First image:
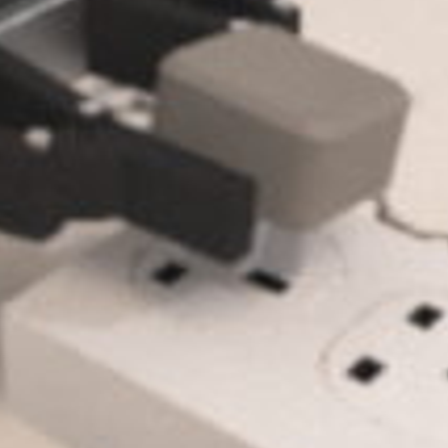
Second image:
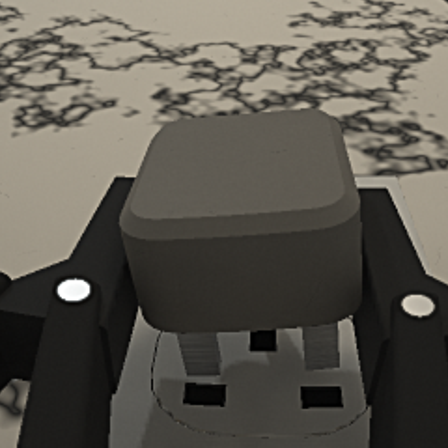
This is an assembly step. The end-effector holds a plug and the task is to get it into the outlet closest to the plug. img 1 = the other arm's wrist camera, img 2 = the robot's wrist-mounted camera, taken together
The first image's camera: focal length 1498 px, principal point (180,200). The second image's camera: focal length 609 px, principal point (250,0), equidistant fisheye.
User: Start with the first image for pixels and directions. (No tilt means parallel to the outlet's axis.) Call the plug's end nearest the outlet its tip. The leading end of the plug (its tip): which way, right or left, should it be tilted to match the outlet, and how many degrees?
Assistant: Right, 7°

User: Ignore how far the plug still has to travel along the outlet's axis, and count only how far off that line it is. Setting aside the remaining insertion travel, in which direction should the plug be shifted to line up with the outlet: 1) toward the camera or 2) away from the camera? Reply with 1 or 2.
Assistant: 2

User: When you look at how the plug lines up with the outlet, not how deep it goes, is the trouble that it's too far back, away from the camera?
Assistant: No

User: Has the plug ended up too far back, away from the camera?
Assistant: No

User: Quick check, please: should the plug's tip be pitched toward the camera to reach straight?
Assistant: No

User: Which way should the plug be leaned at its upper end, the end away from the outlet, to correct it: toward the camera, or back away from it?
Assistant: Toward the camera

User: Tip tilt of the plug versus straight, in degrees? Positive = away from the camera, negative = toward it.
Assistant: -5°

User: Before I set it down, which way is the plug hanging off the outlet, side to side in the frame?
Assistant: Right
